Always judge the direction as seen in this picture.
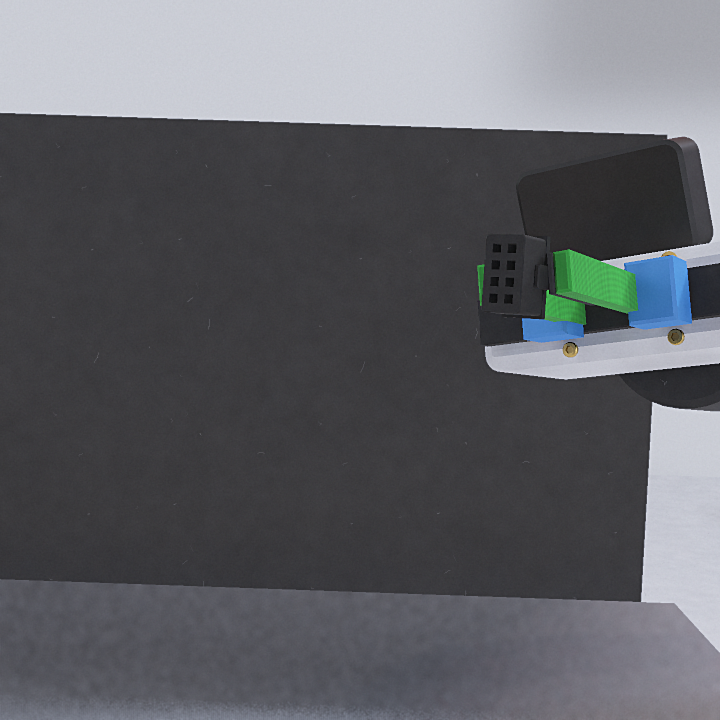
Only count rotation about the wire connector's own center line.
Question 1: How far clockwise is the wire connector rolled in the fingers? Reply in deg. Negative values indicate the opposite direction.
11
